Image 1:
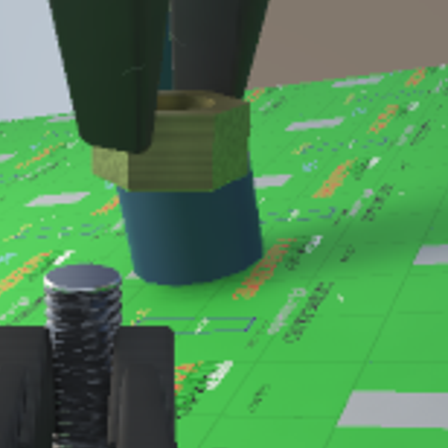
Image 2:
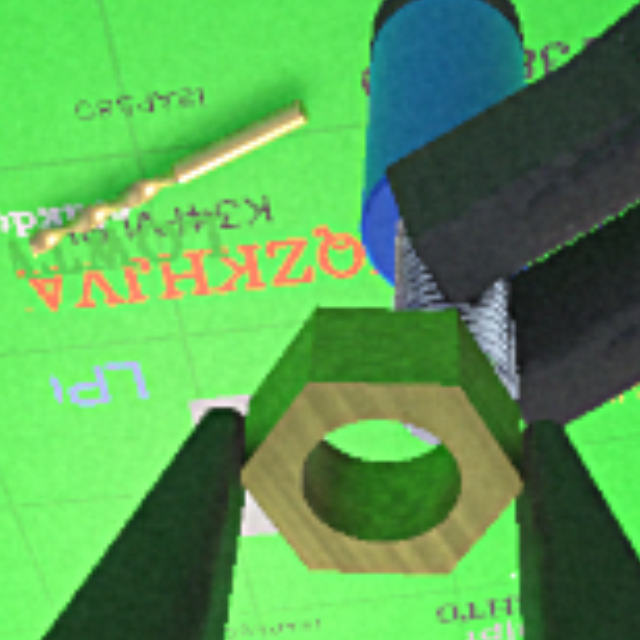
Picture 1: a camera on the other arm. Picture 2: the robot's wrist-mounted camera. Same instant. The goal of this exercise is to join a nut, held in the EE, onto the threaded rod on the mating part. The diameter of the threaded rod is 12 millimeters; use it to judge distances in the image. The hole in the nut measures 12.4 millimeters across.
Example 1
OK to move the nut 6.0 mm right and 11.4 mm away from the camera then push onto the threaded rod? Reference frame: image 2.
Yes. It's already straight, so go ahead.
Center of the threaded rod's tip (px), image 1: [82, 275]
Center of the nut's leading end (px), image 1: [169, 175]
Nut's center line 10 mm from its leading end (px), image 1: [170, 103]
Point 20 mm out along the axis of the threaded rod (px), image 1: [78, 140]
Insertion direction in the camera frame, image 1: [0.00, 0.92, 0.40]
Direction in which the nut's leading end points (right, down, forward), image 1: [0.00, 0.92, 0.40]
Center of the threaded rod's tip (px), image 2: [454, 402]
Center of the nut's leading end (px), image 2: [384, 403]
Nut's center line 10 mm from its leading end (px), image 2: [381, 481]
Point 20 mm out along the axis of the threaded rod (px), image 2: [455, 546]
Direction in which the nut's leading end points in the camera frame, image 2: [0.06, -0.43, 0.90]
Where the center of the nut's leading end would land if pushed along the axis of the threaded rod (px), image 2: [388, 300]
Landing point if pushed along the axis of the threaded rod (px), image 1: [169, 275]
